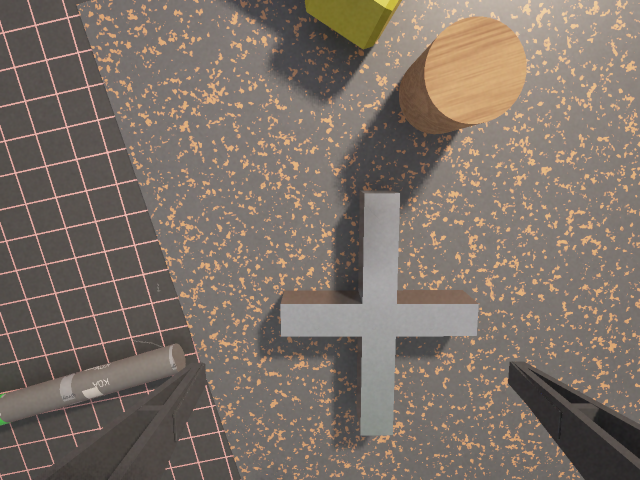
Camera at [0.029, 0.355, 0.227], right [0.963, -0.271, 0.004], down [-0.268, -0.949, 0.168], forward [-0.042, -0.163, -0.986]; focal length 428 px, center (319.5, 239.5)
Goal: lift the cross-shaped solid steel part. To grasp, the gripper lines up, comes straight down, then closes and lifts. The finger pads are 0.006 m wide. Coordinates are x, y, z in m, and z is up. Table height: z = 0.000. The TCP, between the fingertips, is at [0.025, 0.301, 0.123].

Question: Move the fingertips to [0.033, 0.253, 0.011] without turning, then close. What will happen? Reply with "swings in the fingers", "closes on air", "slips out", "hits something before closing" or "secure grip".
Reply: secure grip
